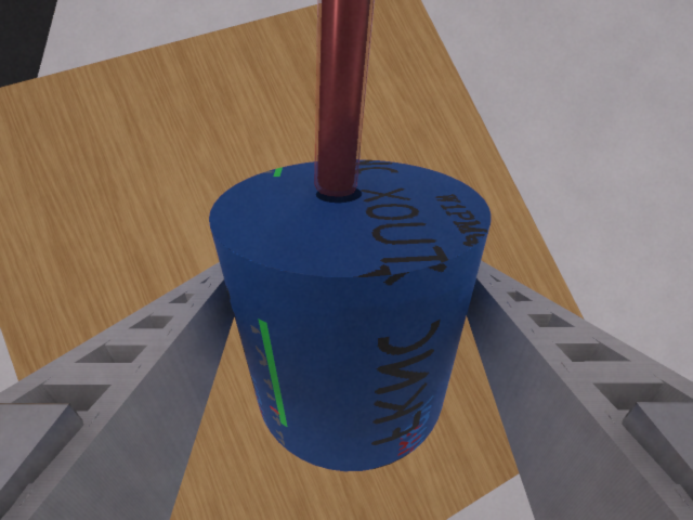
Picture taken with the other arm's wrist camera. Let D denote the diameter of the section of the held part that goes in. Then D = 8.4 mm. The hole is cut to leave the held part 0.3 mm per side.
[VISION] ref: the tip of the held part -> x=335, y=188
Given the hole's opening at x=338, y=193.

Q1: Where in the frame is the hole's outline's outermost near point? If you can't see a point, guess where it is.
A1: x=339, y=202

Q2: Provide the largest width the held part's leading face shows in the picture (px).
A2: 38 px

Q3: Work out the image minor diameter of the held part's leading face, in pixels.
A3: 14 px

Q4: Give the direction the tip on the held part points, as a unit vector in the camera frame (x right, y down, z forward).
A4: [-0.07, 0.83, 0.55]

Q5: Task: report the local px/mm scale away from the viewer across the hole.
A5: 2.0

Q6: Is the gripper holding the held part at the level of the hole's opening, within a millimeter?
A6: Yes

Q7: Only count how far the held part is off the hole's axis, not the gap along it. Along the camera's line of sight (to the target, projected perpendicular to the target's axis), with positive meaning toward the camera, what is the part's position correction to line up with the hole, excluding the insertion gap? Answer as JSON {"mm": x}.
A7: {"mm": 1.3}

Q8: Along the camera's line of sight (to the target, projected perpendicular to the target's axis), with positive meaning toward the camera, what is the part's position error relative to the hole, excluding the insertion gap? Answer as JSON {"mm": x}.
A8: {"mm": -1.3}

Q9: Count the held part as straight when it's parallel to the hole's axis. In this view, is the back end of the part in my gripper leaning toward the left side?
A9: No

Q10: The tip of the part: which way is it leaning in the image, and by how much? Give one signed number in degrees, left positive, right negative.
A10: 5°
